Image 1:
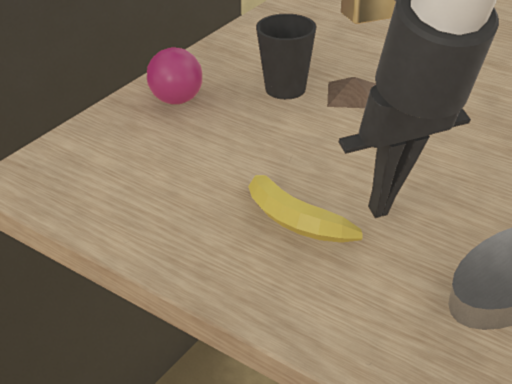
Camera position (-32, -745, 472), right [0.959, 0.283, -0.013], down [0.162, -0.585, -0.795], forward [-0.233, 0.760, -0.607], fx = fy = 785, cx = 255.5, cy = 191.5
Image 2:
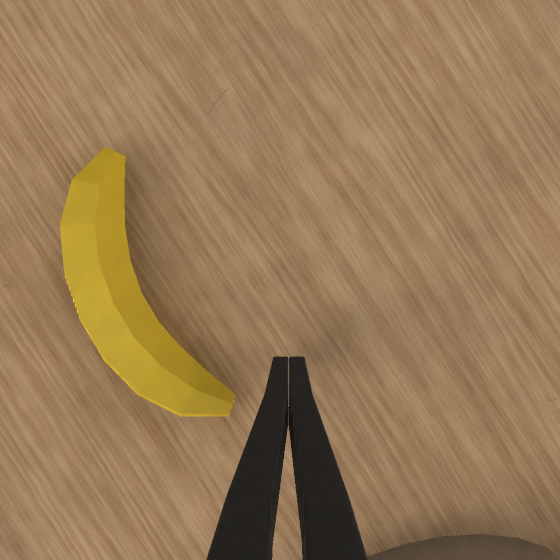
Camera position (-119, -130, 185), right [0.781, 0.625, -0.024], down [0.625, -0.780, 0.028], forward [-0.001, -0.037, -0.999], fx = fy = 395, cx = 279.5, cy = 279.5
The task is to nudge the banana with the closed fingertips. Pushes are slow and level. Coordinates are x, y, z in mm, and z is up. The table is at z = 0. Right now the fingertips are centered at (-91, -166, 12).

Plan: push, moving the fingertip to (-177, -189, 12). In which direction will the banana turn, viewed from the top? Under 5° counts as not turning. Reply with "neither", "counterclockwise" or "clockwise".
clockwise

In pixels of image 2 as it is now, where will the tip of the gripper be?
(104, 292)
